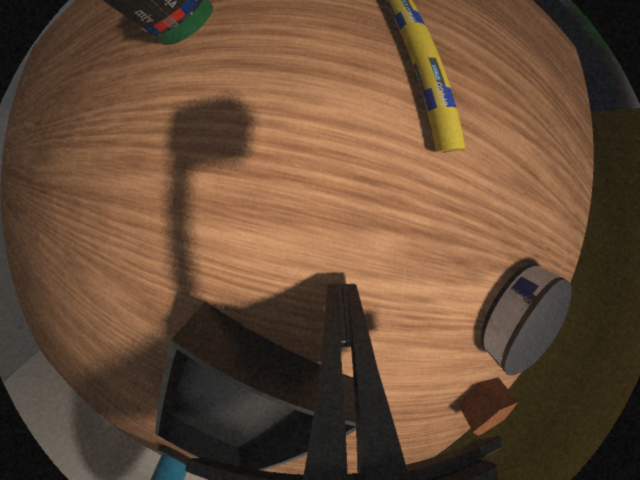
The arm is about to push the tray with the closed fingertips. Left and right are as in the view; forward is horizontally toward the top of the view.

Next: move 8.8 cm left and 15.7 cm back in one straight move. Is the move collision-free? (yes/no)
no
